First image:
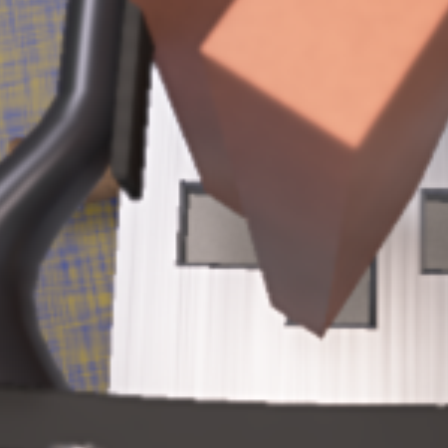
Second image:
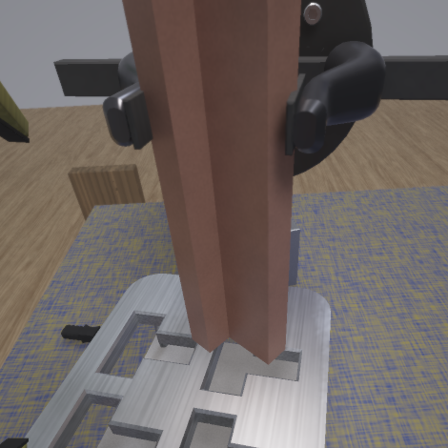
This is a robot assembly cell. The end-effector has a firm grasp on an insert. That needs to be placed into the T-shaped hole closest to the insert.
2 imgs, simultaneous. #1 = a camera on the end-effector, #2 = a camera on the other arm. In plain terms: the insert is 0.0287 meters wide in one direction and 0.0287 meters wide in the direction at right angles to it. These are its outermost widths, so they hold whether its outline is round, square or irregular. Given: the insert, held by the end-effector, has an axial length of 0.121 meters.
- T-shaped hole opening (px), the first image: [277, 226]
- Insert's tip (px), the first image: [294, 217]
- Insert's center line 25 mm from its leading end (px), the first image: [293, 183]
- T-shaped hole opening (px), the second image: [255, 358]
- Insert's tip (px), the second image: [247, 336]
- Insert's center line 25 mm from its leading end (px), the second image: [244, 284]
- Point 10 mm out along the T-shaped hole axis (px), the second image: [255, 341]
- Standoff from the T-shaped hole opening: 12 mm
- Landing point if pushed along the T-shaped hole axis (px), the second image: [248, 356]
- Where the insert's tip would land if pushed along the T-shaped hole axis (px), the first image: [295, 230]
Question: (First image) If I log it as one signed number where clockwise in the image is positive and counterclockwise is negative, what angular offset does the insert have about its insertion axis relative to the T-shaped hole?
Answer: 31°
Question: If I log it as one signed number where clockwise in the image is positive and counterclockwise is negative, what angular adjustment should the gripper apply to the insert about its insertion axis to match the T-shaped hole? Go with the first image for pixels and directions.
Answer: -31°
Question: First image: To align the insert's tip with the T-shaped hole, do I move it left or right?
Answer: Left
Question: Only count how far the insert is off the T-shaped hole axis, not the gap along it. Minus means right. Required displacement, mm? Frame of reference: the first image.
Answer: 3 mm
